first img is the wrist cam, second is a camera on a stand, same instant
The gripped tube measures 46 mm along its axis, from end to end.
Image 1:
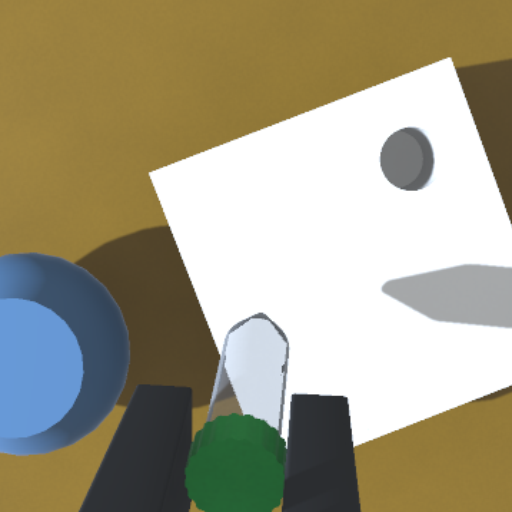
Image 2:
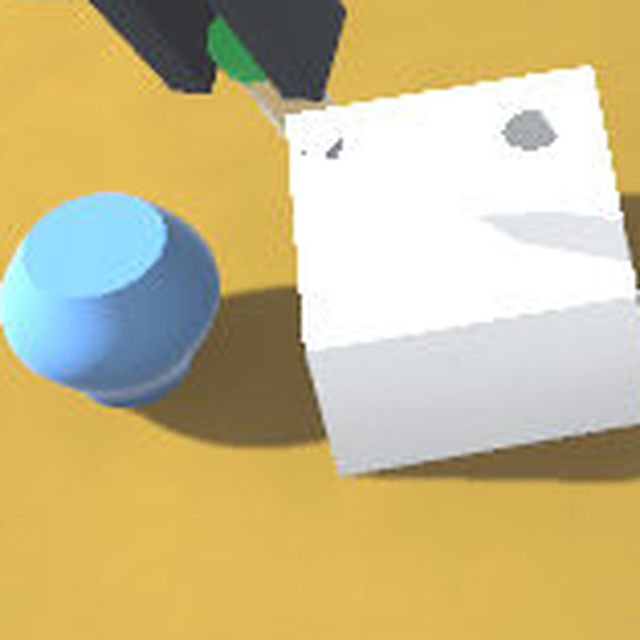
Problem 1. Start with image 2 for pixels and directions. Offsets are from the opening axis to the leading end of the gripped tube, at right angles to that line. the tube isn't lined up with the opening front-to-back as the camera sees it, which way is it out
forward, toward the camera

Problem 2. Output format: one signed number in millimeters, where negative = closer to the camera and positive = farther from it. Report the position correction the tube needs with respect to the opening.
14

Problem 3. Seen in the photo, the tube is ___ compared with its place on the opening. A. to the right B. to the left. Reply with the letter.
B

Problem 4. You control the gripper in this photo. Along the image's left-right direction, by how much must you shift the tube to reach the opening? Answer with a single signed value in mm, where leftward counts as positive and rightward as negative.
-39 mm

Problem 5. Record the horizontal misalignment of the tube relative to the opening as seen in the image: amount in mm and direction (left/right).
39 mm left

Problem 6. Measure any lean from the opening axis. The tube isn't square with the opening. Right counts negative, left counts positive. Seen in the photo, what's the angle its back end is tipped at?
12°

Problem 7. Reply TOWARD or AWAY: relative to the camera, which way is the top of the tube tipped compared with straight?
TOWARD

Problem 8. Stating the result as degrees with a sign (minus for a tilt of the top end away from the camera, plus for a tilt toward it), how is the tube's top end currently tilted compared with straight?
+15°

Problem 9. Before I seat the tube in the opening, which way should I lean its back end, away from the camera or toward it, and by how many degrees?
Away from the camera, by 15 degrees.
